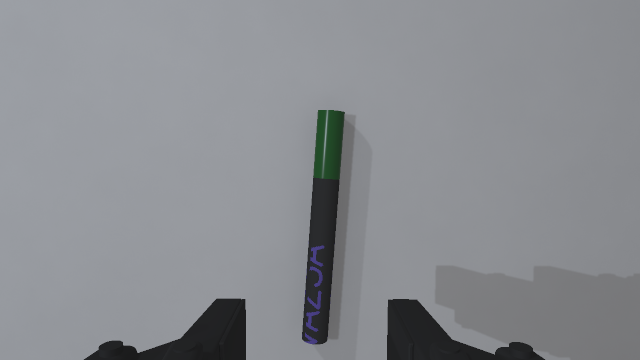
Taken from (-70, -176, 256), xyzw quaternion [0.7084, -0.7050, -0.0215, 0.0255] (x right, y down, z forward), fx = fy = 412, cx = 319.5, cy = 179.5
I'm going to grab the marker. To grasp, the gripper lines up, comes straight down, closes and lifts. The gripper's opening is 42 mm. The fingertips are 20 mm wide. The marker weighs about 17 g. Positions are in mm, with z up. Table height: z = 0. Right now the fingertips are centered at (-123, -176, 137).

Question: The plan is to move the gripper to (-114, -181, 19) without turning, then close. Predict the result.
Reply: The fingers miss it, and close on air.

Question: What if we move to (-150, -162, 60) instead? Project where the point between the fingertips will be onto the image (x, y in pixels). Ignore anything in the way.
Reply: (289, 317)
